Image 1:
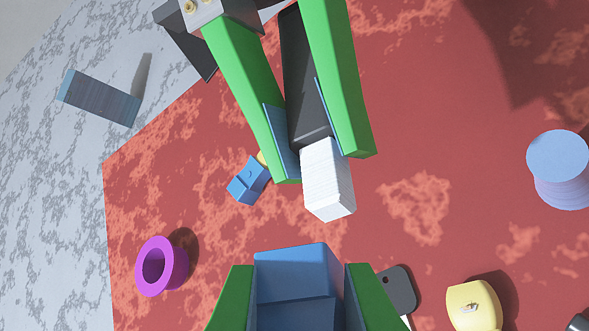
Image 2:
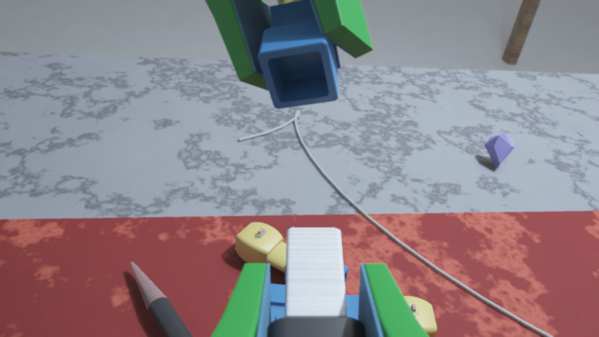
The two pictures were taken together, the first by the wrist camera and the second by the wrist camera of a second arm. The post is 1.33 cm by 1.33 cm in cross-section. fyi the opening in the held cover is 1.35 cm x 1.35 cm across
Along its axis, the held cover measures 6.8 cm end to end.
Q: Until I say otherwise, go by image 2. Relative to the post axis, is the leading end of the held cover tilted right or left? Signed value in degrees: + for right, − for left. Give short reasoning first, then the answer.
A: Leading end at (299, 78)
30 mm back along its center line: (305, 22)
If it were straight, that would be at (299, 22)
The difference has a component of 6.4 px right
At about 3.33 px/mm, that's 6.4 / 3.33 = 1.9 mm
Its back end leans asin(1.9 / 30) = 4° that way, so its leading end points left
So: -4
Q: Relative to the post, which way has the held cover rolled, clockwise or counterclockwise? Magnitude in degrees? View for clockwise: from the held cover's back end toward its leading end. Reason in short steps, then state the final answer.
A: Across its leading end, its midline runs from (265, 83) to (333, 72)
Matched to the post, that would run from (264, 76) to (333, 79)
So it's rolled about 13° clockwise
So: clockwise, 13°
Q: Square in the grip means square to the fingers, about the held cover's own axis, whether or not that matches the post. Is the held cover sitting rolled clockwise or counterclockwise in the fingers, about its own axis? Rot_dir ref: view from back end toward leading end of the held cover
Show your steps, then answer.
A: Across its leading end, its midline runs from (265, 83) to (333, 72)
Square in the fingers, that would run from (270, 92) to (329, 63)
So it's rolled about 20° counterclockwise
So: counterclockwise
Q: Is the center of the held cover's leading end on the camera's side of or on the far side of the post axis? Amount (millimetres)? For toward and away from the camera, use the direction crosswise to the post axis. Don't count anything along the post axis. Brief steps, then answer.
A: Image 2: leading end at (299, 78), post at (313, 239)
Image 1: leading end at (300, 260), post at (331, 212)
Let g be the gap along the axis, d the offset away from image 2's camera, and s the offset to the right in image 2
s ≈ -3.0 mm
In image 2 it looks 40.7 mm out along the axis: 0.8 g - 0.6 d - 0.01 s = 40.7
In image 1 it looks 10.3 mm out along the axis: 0.87 g + 0.45 d + 0.19 s = 10.3
Solving: g = 28.1 mm, d = -30.3 mm
So: camera's side, 30.3 mm
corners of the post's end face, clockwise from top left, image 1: (309, 211), (338, 200), (353, 213), (325, 223)
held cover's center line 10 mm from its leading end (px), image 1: (301, 301)
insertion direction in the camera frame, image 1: [-0.07, -0.81, 0.58]
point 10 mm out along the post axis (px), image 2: (312, 210)
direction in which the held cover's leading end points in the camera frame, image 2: [-0.06, 0.69, -0.72]
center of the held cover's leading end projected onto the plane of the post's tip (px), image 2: (298, 152)
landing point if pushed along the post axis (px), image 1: (291, 165)
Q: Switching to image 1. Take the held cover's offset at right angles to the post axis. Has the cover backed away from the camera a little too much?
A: No
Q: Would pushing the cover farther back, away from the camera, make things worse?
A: No
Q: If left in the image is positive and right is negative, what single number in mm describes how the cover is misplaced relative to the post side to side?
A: +10.3 mm
